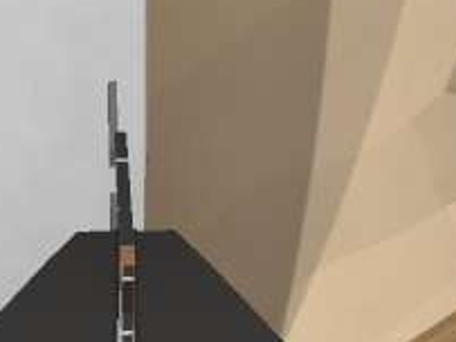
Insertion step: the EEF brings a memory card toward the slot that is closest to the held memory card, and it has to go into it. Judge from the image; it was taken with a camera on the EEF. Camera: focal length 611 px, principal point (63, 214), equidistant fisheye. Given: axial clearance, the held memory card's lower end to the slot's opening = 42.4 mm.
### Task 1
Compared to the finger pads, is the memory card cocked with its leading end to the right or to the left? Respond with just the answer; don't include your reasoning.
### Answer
left
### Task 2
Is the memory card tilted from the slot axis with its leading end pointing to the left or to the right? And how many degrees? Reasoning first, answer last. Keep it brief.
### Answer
Leading end at (121, 180)
30 mm back along its center line: (127, 304)
If it were straight, that would be at (121, 271)
The difference has a component of 6.7 px to the right
At about 6.41 px/mm, that's 6.7 / 6.41 = 1.0 mm
Its rear end leans asin(1.0 / 30) = 2° that way, so its leading end points to the left
Answer: 2° left
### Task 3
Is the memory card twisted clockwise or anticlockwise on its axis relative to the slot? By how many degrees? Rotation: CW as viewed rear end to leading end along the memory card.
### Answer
1° anticlockwise
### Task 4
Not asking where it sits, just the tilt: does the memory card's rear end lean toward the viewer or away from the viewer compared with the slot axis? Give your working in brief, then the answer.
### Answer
Leading end at (121, 180)
30 mm back along its center line: (127, 304)
If it were straight, that would be at (121, 271)
The difference has a component of 35.9 px away from the viewer
At about 5.11 px/mm, that's 35.9 / 5.11 = 7.0 mm
Its rear end leans asin(7.0 / 30) = 13° that way, so its leading end points toward the viewer
Answer: away
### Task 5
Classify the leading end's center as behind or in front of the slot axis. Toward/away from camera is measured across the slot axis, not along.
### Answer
in front
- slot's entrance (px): (113, 125)
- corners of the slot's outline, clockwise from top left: (107, 81), (116, 81), (118, 167), (109, 167)
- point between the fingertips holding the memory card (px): (125, 242)
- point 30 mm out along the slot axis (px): (112, 178)
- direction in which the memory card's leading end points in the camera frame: [0.03, -0.69, 0.72]
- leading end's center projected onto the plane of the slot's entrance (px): (120, 105)
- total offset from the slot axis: 6.0 mm
